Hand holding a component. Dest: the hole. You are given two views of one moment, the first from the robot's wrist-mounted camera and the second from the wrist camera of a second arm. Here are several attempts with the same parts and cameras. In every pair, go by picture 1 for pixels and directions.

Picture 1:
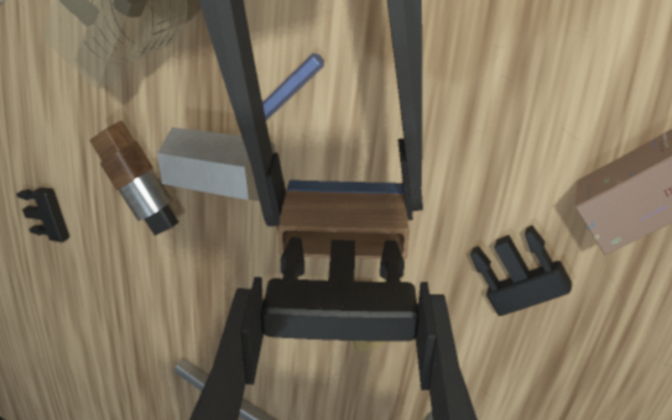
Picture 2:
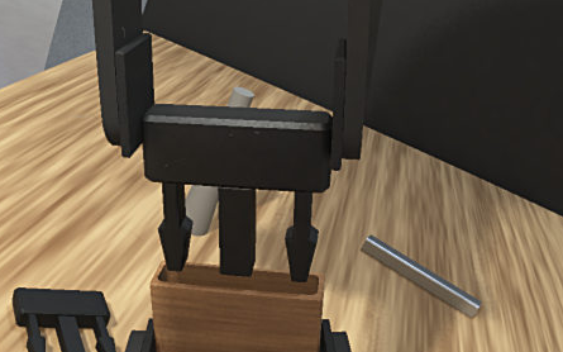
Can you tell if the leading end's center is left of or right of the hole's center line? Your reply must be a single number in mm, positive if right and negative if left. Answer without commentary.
0.0
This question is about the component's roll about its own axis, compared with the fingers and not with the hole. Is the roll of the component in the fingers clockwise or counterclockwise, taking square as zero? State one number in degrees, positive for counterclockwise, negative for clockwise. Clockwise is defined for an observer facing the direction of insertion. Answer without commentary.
0
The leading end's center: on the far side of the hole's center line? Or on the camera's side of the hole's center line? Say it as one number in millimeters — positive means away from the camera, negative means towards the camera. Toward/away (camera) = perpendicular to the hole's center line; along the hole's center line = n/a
0.0
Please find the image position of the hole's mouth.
(343, 243)
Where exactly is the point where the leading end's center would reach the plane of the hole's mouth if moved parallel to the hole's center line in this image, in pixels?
(343, 243)
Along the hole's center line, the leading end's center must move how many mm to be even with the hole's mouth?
2.7 mm

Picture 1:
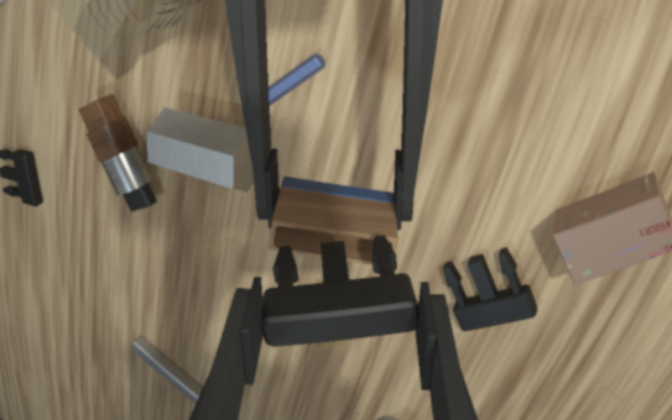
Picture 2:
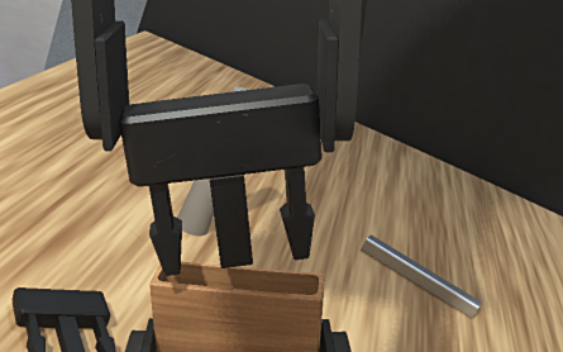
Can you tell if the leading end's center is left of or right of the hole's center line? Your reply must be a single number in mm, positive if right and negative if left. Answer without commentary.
0.2
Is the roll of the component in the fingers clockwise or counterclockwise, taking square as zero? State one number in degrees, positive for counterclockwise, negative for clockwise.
6
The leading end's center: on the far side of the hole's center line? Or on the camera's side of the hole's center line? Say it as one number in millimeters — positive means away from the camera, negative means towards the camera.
-2.5
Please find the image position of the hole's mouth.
(333, 245)
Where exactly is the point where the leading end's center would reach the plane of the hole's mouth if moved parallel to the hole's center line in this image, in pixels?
(334, 238)
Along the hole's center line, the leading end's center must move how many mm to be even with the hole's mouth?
6.8 mm
